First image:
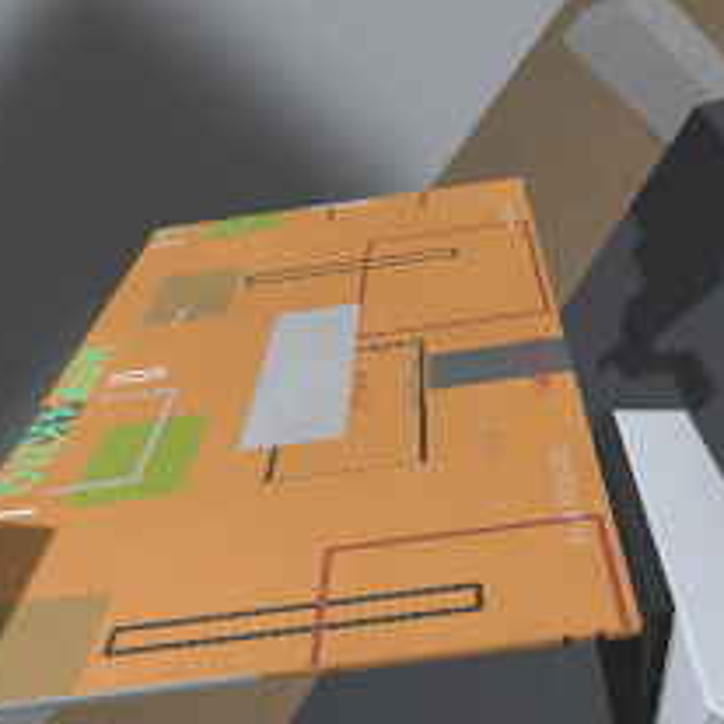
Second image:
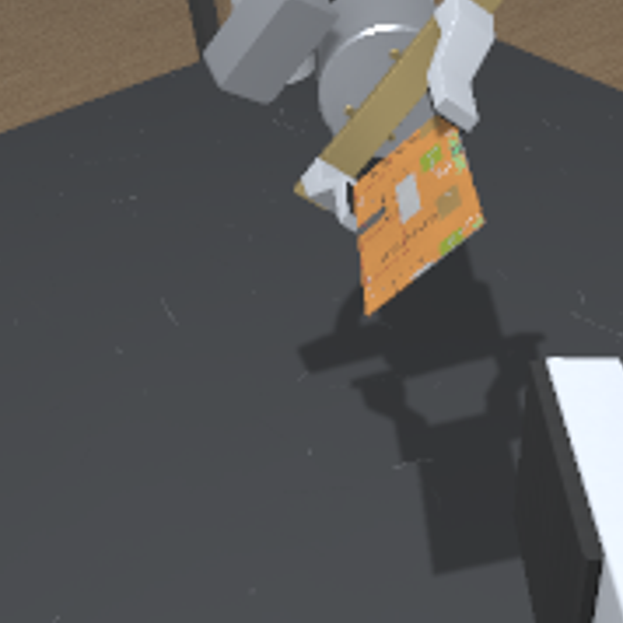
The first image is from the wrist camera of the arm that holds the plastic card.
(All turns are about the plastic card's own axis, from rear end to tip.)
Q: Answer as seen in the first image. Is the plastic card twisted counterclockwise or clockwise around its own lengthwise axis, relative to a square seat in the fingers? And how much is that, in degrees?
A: counterclockwise, 9 deg

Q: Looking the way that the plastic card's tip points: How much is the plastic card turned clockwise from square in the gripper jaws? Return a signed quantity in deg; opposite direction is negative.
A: -9

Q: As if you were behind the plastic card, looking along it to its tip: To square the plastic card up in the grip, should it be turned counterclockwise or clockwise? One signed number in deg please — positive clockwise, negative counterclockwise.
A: 9
